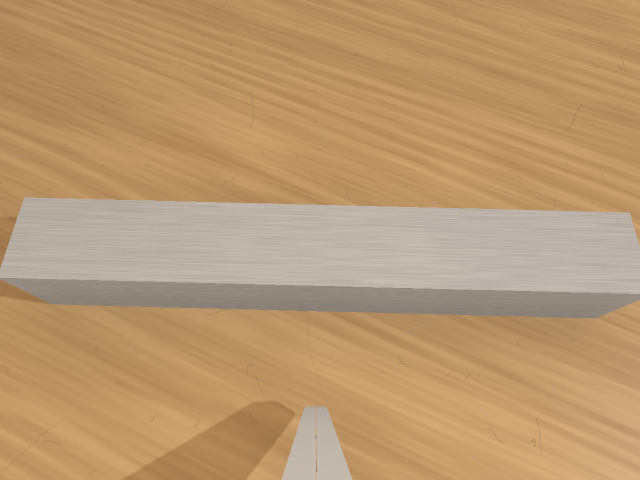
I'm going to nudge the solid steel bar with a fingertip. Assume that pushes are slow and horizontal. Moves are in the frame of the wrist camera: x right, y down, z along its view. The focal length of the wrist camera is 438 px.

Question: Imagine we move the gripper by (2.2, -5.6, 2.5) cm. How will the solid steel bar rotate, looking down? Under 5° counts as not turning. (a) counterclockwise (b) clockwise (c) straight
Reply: a

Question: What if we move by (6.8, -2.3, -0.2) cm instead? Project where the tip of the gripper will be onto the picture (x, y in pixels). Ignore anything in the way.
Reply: (525, 343)

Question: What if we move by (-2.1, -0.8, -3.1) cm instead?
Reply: (230, 426)
